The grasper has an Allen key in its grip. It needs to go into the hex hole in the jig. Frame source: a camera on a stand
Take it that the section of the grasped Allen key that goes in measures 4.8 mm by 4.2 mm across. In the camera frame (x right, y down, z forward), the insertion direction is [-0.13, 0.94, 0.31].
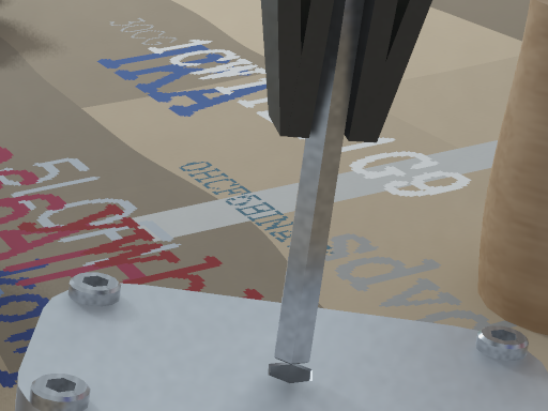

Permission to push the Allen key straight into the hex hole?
Yes. It's lined up and straight, so guide it straight in.
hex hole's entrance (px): (290, 372)
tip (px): (291, 357)
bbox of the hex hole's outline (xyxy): [270, 362, 310, 382]
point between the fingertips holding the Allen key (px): (322, 128)
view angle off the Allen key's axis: 65°
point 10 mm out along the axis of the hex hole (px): (301, 294)
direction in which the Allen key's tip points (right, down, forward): [-0.14, 0.94, 0.32]
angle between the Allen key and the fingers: 1°
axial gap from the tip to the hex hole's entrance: 0.19 cm
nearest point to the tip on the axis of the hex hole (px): (292, 357)
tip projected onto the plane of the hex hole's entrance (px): (289, 371)
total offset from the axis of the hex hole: 0.01 cm
